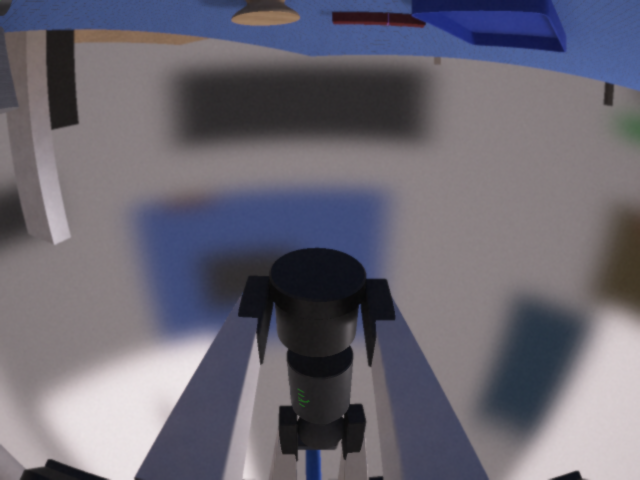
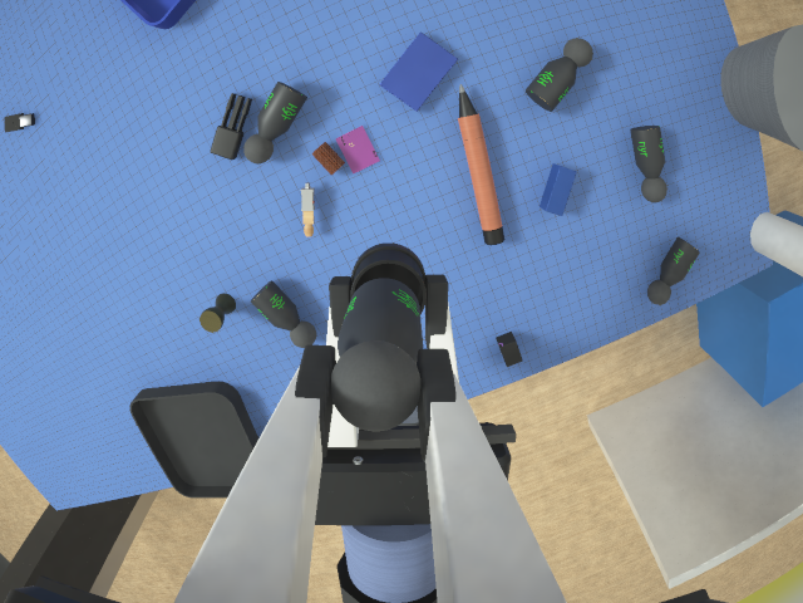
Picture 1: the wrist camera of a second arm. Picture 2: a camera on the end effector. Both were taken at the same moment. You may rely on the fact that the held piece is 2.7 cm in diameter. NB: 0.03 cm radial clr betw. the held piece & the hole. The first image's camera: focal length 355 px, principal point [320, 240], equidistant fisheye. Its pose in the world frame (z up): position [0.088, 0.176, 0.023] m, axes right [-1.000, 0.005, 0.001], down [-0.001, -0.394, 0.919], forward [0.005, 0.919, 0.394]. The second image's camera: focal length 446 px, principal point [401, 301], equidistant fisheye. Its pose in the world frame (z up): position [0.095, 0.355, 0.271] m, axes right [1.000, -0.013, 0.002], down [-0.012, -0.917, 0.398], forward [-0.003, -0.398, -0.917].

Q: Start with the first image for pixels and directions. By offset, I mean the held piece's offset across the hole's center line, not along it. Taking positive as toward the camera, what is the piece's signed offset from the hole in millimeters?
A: +2.1 mm

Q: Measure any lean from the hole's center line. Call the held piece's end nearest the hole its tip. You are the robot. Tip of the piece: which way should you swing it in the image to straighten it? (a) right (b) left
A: a

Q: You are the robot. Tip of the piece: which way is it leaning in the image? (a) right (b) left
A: b

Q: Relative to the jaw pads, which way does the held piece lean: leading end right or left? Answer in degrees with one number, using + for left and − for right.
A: 3

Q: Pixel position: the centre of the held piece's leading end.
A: [319, 353]

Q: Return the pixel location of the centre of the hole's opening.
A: [316, 329]

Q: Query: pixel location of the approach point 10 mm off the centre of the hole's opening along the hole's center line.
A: [316, 347]

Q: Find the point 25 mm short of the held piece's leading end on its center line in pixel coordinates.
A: [320, 392]

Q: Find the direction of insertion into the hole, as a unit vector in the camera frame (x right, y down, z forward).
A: [0.02, -0.88, -0.47]

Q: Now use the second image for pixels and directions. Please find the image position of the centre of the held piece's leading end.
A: [384, 311]

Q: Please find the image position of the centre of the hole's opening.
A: [388, 297]

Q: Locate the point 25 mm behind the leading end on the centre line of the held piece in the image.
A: [381, 339]

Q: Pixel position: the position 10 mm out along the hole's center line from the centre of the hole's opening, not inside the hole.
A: [388, 305]

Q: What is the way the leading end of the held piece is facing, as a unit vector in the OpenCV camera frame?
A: [0.01, -0.34, 0.94]

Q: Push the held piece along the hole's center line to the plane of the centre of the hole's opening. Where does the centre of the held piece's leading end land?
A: [384, 302]

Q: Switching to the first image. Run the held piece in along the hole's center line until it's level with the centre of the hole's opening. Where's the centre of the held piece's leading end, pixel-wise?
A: [320, 333]

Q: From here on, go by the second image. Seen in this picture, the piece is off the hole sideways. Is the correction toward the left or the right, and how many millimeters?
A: Toward the right, 1.5 mm

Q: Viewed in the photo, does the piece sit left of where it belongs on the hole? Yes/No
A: Yes
